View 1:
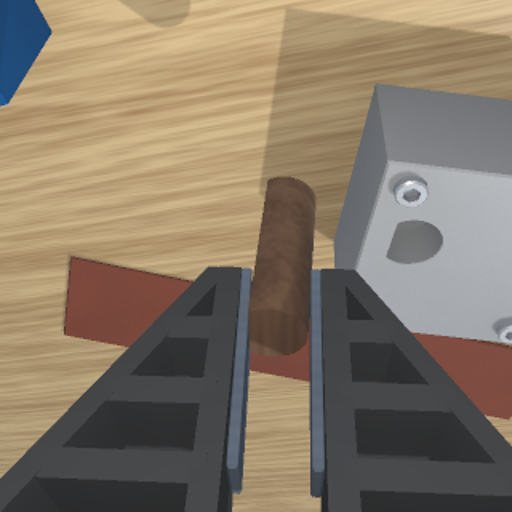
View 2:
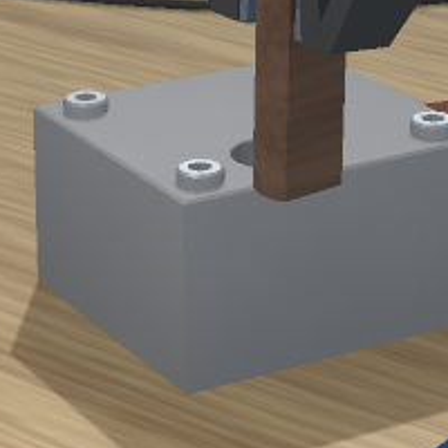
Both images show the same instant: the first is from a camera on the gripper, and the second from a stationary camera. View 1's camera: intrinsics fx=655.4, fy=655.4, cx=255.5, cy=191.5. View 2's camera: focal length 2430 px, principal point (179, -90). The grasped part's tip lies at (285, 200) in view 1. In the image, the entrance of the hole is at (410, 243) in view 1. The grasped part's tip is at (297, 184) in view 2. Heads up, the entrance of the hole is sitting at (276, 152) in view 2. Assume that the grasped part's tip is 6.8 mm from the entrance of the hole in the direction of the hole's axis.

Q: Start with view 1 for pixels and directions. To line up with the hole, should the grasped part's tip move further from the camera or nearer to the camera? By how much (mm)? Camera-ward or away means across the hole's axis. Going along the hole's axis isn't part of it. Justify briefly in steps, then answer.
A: View 1: tip at (285, 200), hole at (410, 243)
View 2: tip at (297, 184), hole at (276, 152)
Let g be the gap along the axis, d the offset away from view 1's camera, and s the offset to the right in view 1
s ≈ -22.2 mm
In view 1 it looks -10.5 mm out along the axis: 0.72 g + 0.69 d + 0.08 s = -10.5
In view 2 it looks 2.4 mm across the axis (right is positive): 0.69 d - 0.72 s = 2.4
Solving: g = 6.7 mm, d = -19.7 mm
Final answer: further, 19.7 mm
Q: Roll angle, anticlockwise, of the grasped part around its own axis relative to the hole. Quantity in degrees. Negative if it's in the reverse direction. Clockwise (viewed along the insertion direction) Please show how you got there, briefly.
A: Across its tip, its midline runs from (261, 199) to (309, 201)
Matched to the hole, that would run from (261, 196) to (309, 204)
So it's rolled about 8° anticlockwise
Final answer: +8
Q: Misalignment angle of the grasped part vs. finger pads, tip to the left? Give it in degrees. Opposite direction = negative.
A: -3
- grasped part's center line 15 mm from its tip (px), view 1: (278, 263)
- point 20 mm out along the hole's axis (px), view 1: (424, 325)
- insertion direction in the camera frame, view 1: [0.06, -0.65, 0.75]
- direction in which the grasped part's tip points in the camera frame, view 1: [0.11, -0.64, 0.76]
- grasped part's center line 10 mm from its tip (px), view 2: (299, 106)
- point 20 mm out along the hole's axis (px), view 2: (276, 6)
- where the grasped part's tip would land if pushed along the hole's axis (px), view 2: (297, 238)
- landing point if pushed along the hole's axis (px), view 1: (286, 175)
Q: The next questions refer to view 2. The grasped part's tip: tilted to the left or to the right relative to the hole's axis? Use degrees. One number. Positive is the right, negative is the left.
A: -1
